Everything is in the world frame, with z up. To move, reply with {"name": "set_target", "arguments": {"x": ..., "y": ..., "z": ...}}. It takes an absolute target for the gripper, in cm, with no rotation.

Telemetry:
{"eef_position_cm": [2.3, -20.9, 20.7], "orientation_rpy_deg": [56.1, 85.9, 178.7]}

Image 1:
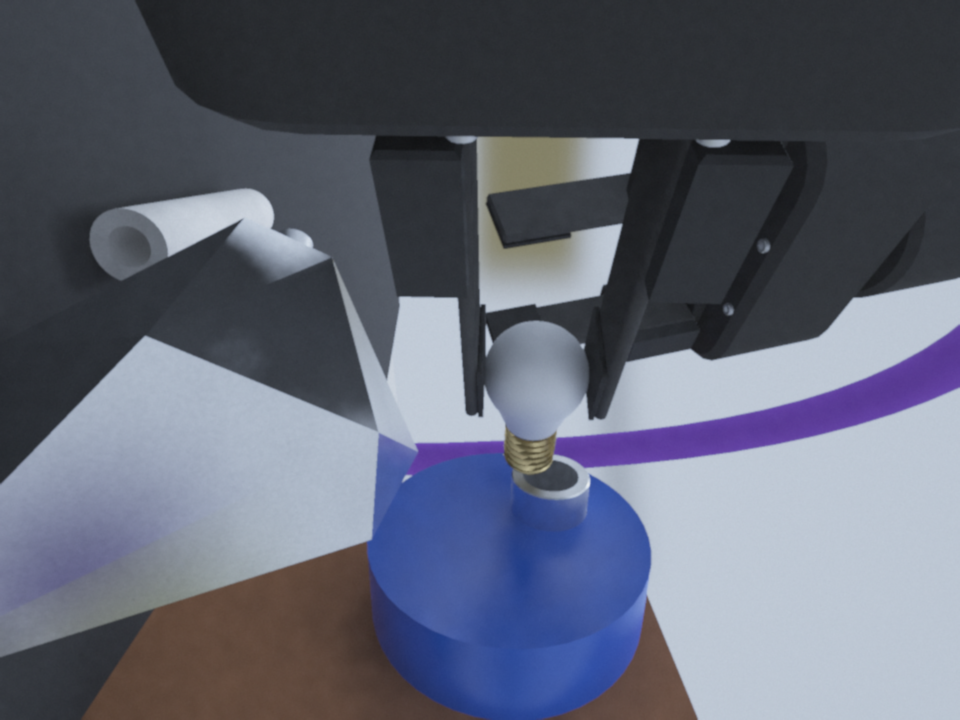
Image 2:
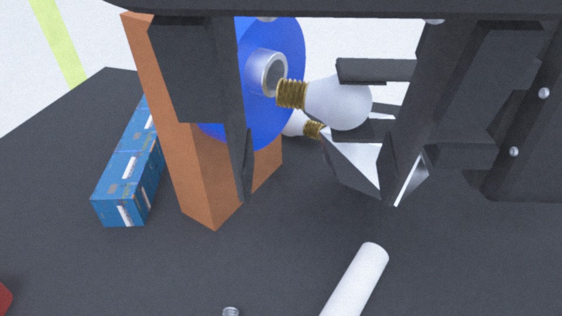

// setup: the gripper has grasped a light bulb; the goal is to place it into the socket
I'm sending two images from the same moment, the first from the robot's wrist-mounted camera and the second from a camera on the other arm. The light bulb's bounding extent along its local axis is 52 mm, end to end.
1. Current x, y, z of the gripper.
[2.3, -20.9, 20.7]
